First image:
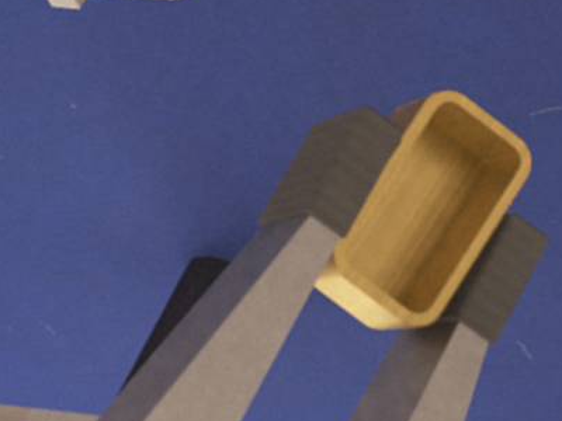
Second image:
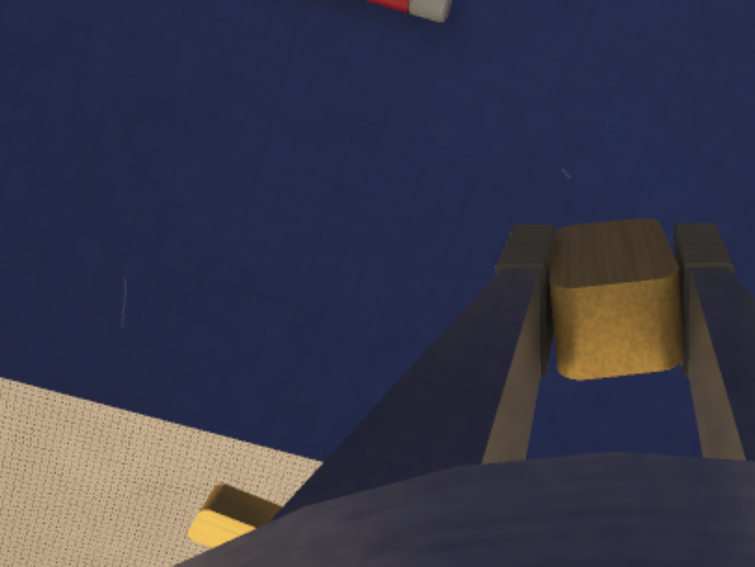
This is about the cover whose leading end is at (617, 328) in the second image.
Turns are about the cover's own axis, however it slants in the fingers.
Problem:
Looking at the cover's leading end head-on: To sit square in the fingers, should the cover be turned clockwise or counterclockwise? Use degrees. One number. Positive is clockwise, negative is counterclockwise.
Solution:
-3.0
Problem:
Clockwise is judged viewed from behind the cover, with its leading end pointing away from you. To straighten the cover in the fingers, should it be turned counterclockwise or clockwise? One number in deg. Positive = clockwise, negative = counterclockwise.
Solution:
3.0
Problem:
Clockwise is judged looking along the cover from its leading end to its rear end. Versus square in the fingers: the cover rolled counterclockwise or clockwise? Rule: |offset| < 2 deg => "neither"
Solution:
clockwise
